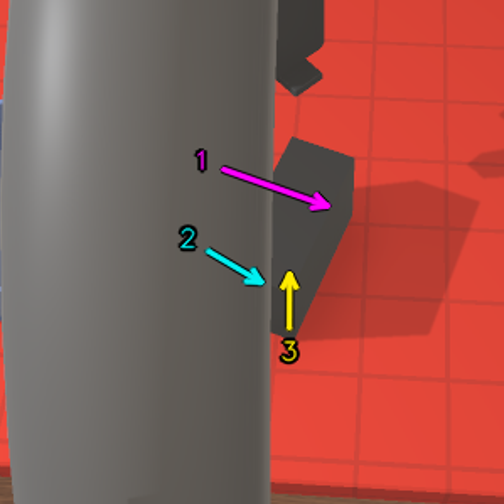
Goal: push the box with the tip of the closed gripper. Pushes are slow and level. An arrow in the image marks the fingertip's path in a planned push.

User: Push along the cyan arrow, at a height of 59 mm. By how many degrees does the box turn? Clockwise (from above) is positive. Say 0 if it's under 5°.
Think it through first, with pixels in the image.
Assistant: The push goes from [208, 251] to [261, 282].
In the image, it goes mostly right.
The center of mass is at [292, 238]. Projected to the push's height, it's at [291, 222].
The push's line passes below the center of mass.
Pushing right, below the center of mass, turns it counterclockwise.
Answer: -29
